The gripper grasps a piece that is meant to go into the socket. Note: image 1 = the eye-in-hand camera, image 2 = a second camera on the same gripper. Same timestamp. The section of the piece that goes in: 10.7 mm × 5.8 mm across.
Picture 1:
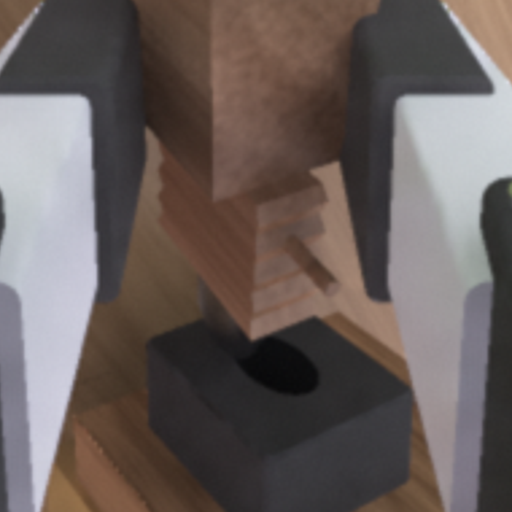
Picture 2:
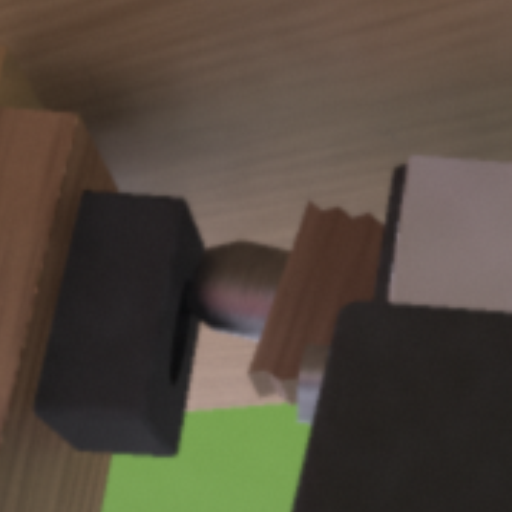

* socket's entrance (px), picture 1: (275, 363)
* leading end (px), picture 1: (230, 334)
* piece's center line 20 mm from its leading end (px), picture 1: (237, 185)
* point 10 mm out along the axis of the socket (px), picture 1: (275, 279)
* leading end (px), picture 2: (199, 277)
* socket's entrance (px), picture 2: (181, 330)
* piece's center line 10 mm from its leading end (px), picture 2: (286, 297)
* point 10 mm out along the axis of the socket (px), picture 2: (273, 336)
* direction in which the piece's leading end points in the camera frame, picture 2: [-0.97, -0.20, 0.13]
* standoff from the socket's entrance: 1.4 mm
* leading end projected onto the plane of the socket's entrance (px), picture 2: (186, 276)
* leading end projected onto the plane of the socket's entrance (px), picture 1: (230, 345)

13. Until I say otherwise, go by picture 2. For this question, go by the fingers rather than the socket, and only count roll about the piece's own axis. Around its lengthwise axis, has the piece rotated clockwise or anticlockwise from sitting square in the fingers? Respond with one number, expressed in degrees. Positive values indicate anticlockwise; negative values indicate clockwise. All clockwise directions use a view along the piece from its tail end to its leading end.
30

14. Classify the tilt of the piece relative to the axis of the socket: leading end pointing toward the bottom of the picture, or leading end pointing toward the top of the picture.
up

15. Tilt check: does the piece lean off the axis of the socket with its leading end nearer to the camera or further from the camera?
further

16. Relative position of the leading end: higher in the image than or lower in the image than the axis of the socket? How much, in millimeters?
5.8 mm higher

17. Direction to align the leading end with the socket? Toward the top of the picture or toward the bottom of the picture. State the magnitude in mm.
5.8 mm down

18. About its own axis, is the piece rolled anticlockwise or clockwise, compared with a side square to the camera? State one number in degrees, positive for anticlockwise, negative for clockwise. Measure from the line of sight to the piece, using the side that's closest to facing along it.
-21
